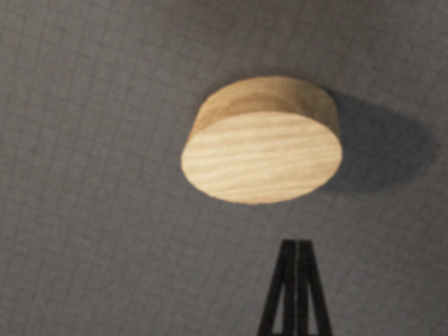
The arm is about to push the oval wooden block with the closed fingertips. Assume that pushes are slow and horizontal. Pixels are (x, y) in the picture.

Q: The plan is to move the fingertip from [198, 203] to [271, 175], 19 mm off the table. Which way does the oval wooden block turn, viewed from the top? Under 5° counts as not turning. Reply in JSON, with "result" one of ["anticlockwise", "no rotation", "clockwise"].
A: {"result": "anticlockwise"}
